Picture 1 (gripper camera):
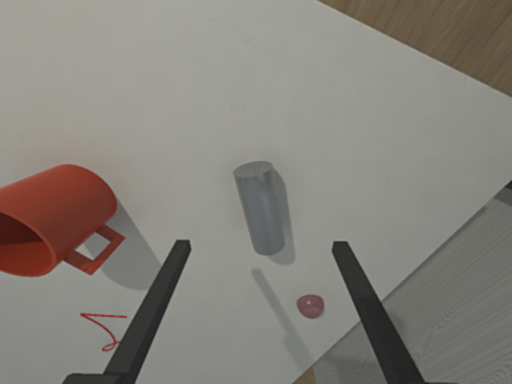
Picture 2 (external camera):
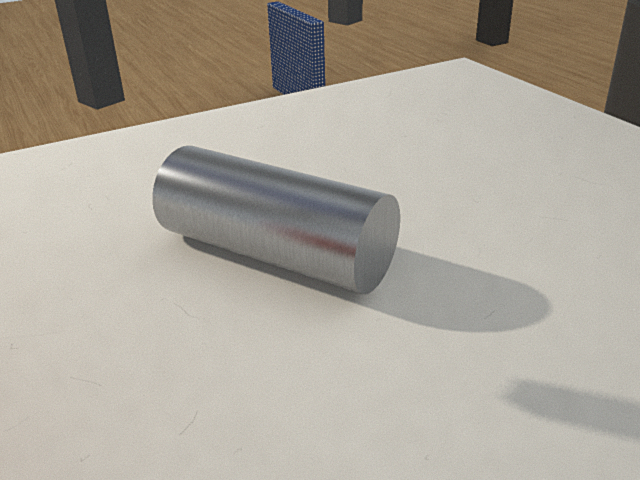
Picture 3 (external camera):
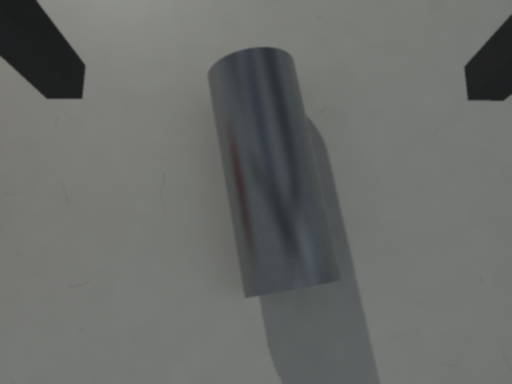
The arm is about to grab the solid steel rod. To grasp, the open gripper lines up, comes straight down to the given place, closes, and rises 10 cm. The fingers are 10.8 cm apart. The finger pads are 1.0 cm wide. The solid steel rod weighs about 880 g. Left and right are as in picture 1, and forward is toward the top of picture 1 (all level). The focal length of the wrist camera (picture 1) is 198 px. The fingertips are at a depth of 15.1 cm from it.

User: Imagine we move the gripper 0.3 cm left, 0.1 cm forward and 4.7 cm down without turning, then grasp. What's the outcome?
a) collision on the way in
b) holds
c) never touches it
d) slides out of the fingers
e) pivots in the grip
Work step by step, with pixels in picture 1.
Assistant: Open fingertips: (202, 209) and (313, 210)
Their height above the table: 3.6 cm
Way in: clear.
The fingers overlap it by 0.3 cm from their tips.
They meet a corner or a slope.
That's too steep for friction to hold.
Answer: d

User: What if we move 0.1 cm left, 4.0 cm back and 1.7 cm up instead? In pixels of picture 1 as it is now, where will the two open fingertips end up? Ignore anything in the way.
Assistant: (190, 298) and (328, 300)
